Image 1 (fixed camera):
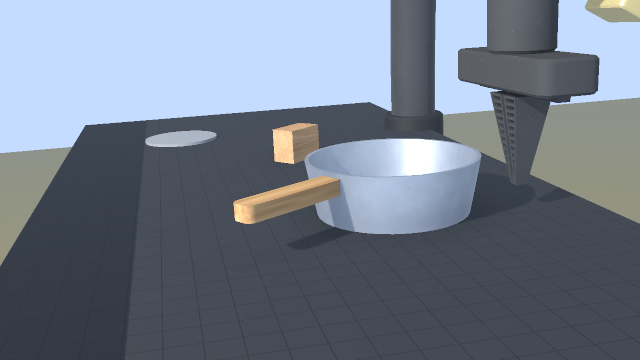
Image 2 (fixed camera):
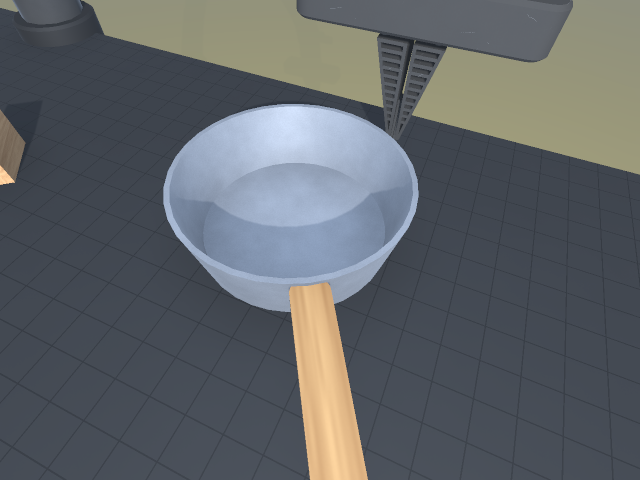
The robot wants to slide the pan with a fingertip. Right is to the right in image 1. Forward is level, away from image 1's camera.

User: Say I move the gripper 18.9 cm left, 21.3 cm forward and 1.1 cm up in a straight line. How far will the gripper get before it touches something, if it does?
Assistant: About 3.4 cm
